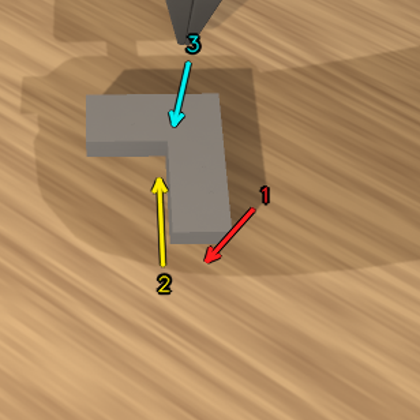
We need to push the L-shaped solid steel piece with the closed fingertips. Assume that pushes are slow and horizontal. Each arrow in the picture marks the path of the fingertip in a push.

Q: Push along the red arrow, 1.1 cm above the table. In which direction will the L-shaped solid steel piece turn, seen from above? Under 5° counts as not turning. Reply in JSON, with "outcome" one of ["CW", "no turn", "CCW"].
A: {"outcome": "CW"}
